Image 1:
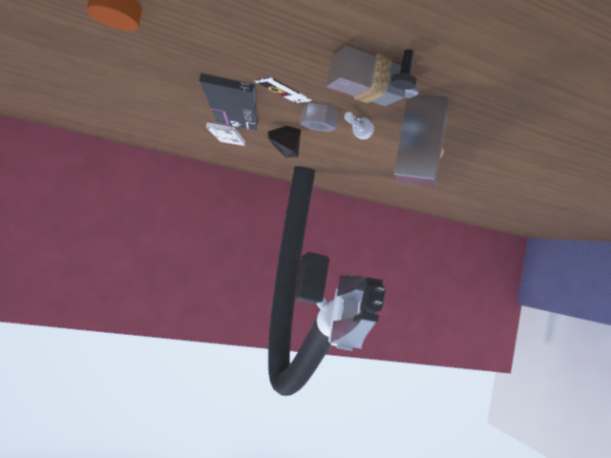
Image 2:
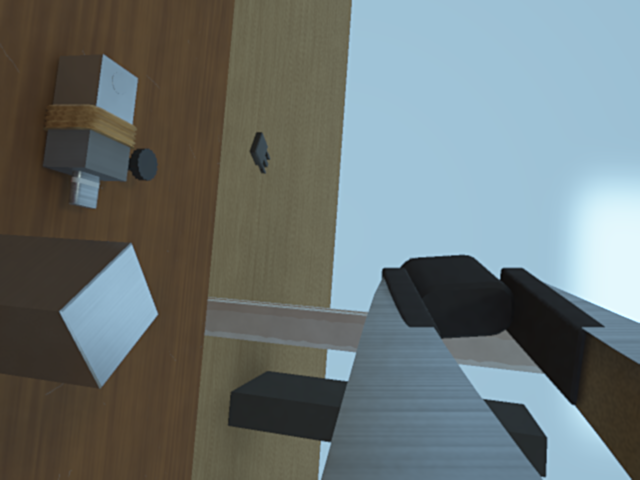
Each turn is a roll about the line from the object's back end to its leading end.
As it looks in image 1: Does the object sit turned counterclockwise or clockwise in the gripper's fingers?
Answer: clockwise

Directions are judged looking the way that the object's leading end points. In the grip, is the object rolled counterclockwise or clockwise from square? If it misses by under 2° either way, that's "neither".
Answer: counterclockwise

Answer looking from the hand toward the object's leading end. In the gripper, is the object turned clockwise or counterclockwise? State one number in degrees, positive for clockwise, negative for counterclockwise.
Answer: -4

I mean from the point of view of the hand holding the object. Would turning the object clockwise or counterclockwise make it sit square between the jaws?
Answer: clockwise
